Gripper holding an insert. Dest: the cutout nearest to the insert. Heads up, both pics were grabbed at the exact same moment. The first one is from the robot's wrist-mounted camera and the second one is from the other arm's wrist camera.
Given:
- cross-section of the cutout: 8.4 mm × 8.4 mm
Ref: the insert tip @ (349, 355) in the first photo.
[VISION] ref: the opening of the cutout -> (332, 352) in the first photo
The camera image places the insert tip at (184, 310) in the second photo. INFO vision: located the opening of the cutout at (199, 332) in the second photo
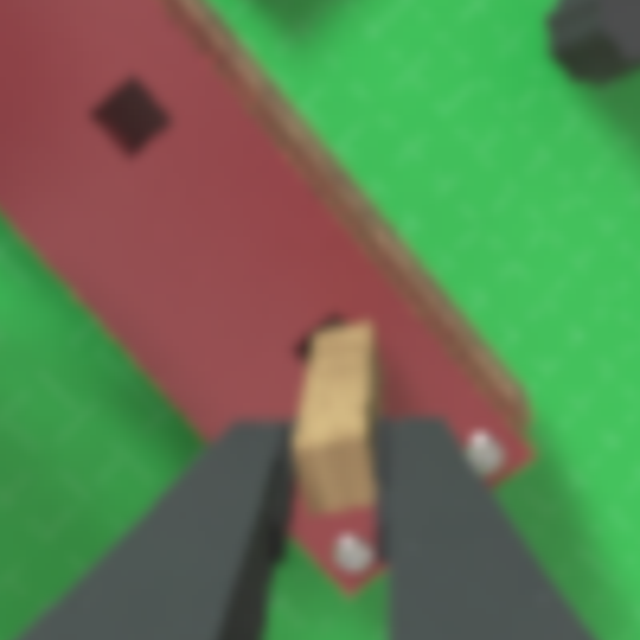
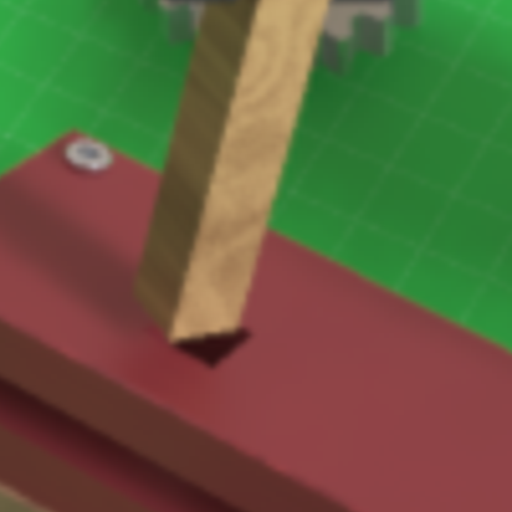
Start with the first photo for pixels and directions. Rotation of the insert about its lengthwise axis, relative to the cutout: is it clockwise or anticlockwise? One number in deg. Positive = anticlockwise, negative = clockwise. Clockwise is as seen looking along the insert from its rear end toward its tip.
-28.2
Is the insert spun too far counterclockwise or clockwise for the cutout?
Clockwise
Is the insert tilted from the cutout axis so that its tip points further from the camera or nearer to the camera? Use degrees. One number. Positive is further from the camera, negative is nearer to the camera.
+0.8
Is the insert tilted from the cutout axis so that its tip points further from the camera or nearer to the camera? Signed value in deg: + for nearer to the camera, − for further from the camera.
-0.8
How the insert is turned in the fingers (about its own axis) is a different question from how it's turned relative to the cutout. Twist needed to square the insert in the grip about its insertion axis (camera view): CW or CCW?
CW
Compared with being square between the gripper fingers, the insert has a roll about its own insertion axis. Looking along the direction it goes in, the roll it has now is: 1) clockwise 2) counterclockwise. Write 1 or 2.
2
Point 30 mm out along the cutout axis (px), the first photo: (325, 416)
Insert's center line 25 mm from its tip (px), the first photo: (343, 406)
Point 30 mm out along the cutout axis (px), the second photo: (261, 82)
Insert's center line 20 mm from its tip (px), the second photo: (228, 146)
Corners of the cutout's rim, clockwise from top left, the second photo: (143, 331), (186, 298), (254, 333), (213, 368)
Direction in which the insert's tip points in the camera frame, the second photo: [-0.21, 0.82, 0.54]
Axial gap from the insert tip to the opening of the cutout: 3.2 mm
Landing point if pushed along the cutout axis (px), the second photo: (178, 336)
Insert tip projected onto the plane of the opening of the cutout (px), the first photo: (349, 348)
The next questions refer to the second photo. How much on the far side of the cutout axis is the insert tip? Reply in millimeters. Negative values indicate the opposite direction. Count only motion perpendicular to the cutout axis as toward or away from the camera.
-1.5
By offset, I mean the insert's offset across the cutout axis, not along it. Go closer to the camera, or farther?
Farther.
